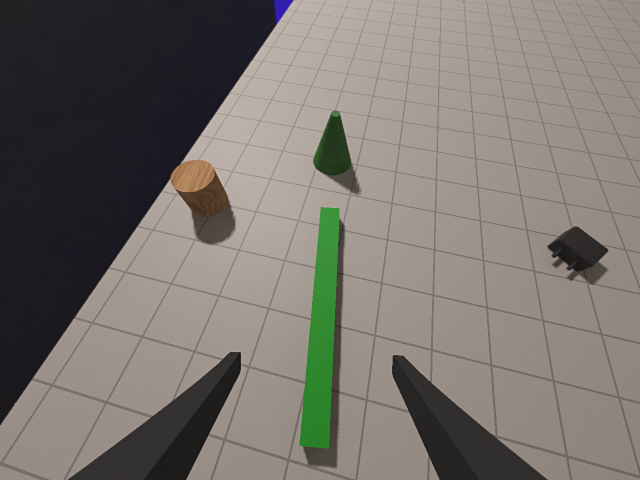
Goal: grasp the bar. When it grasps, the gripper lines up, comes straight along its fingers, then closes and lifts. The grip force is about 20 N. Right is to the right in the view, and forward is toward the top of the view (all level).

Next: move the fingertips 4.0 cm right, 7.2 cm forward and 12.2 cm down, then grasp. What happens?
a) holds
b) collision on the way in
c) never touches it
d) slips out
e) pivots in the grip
b

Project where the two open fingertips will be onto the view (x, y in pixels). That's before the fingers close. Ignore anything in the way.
[317, 292] and [389, 294]

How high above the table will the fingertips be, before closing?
0.6 cm

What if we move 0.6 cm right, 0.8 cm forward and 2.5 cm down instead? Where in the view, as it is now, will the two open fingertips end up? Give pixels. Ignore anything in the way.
[262, 348] and [389, 350]

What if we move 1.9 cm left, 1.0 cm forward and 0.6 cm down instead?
[212, 342] and [353, 345]
